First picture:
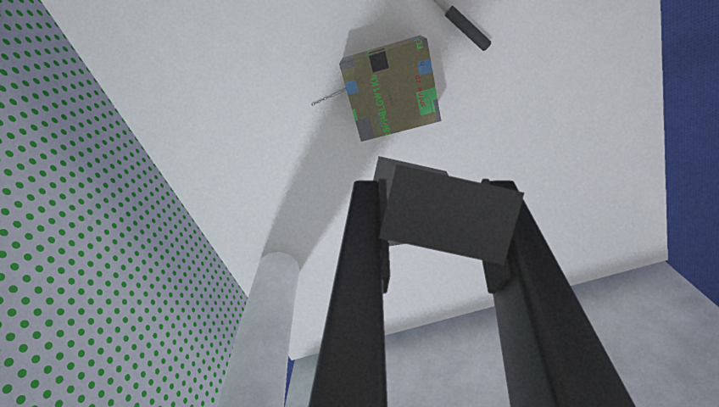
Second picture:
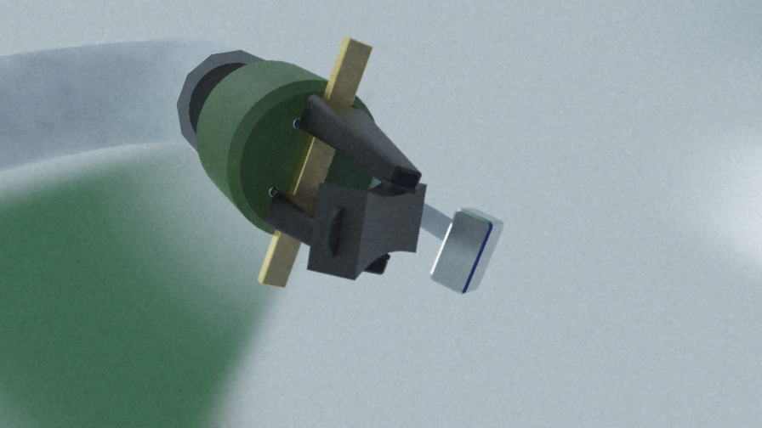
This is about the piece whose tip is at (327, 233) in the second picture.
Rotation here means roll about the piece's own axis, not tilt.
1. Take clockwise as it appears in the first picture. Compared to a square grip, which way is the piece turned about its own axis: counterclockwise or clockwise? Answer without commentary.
clockwise

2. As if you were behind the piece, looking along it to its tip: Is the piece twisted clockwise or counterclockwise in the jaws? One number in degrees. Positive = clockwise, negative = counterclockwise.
12

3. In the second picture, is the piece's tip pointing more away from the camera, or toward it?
toward

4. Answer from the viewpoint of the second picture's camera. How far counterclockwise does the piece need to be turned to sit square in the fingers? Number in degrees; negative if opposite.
-12
